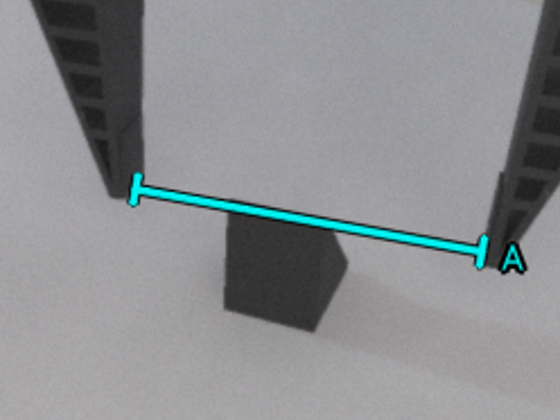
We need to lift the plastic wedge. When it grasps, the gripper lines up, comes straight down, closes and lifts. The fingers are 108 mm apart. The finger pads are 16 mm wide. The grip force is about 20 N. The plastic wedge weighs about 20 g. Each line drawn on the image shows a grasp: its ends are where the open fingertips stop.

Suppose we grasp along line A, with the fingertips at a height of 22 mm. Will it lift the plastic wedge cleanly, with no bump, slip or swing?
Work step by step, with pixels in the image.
Open fingertips: [135, 189] and [481, 251]
Way in: clear.
The fingers overlap it by 2 mm from their tips.
They meet a corner or a slope.
That's too steep for friction to hold.
Answer: No.
